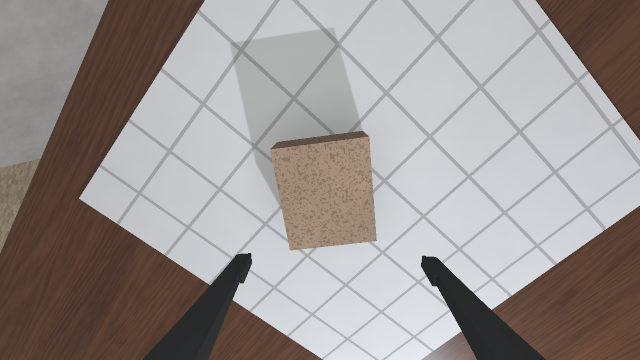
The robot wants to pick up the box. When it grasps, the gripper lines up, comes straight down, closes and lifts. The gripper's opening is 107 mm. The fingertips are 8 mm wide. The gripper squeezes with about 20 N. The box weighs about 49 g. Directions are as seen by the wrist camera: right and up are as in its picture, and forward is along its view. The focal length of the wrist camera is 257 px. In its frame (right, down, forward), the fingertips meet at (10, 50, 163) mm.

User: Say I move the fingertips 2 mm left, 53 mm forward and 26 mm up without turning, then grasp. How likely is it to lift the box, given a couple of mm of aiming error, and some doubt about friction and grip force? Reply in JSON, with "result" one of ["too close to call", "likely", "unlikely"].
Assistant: {"result": "likely"}

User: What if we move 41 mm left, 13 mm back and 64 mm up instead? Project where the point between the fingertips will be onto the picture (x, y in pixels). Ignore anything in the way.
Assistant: (266, 156)

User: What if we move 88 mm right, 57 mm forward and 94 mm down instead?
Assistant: (435, 348)

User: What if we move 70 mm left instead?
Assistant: (226, 259)

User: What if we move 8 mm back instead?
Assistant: (337, 263)

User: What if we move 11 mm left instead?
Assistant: (319, 259)

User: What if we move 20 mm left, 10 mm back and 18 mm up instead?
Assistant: (303, 233)

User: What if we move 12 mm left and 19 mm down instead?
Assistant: (317, 290)

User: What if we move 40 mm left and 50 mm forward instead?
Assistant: (284, 240)
